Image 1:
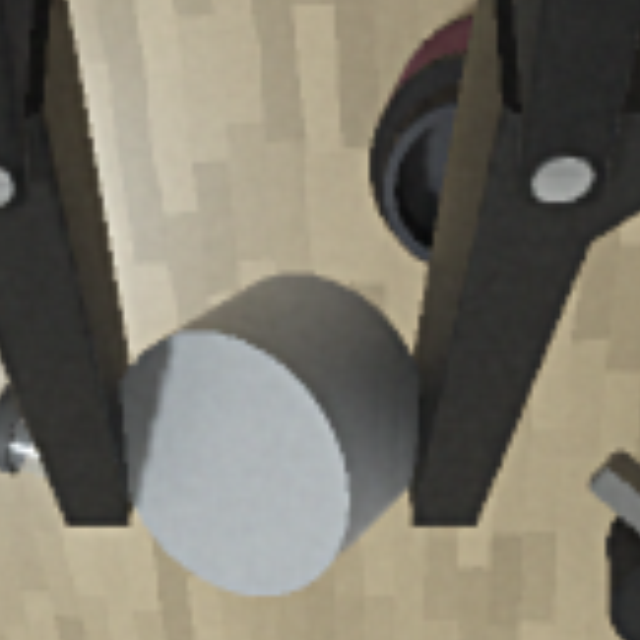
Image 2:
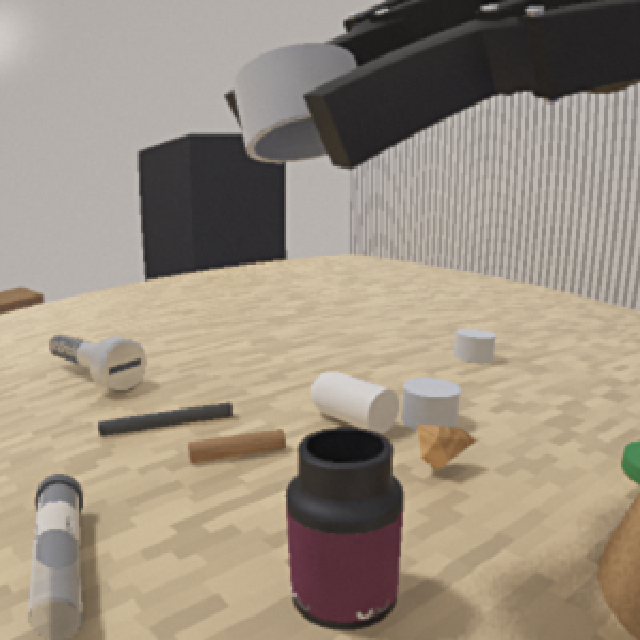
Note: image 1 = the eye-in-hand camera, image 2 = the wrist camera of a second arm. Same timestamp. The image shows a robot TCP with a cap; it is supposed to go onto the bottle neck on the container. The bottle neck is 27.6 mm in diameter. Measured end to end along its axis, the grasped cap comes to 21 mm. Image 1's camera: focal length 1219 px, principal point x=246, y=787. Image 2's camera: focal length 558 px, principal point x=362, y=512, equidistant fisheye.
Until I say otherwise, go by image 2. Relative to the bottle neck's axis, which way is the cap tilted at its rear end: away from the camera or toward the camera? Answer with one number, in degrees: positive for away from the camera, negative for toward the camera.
16

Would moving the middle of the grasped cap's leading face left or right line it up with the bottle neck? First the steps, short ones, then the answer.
Leading end at x=309, y=139, bottle neck at x=345, y=445
Gap along the axis ≈ 84.5 mm
Pushed straight on, it lands at x=311, y=434
Its miss has a component of 33.8 px left
Scale that way ≈ 3.43 px/mm
Offset = 33.8 / 3.43 = 9.9 mm
Final answer: right

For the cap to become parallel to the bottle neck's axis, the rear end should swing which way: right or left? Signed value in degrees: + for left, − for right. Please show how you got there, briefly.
Leading end at x=309, y=139
20 mm back along its center line: x=295, y=76
If it were straight, that would be at x=310, y=68
The difference has a component of 16.0 px left
At about 3.9 px/mm, that's 16.0 / 3.9 = 4.1 mm
Its rear end leans asin(4.1 / 20) = 12° that way, so its leading end points right
Final answer: -12

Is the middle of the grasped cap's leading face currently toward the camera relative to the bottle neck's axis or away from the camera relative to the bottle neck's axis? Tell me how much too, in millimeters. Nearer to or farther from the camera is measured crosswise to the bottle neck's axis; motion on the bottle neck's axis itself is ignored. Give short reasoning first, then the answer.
Image 2: leading end at x=309, y=139, bottle neck at x=345, y=445
Image 1: leading end at x=313, y=404, bottle neck at x=459, y=189
Let g be the gap along the axis, d the offset away from image 2's camera, and s the offset to the right in image 2
s ≈ -9.9 mm
In image 2 it looks 79.6 mm out along the axis: 0.9 g + 0.43 d + 0.01 s = 79.6
In image 1 it looks -11.4 mm across the axis (right is positive): -0.91 d + 0.42 s = -11.4
Solving: g = 84.8 mm, d = 8.0 mm
Final answer: away, 8.0 mm

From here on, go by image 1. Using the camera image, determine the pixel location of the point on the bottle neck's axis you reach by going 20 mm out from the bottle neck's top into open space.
x=450, y=224

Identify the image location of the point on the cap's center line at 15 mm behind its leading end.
x=251, y=451

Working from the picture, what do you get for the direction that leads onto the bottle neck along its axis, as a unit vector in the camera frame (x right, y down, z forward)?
[0.20, -0.64, 0.74]

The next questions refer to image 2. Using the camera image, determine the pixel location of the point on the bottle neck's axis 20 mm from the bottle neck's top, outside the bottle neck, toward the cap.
x=345, y=378

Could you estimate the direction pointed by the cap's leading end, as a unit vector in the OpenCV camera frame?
[0.20, 0.94, 0.28]

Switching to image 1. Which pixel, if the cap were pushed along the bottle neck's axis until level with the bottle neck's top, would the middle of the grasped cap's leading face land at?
x=388, y=208

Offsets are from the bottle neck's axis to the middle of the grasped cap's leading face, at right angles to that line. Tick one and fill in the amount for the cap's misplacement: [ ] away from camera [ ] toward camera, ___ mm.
Away from camera, 6.5 mm

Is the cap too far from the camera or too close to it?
Too far from the camera, by 6.5 mm.
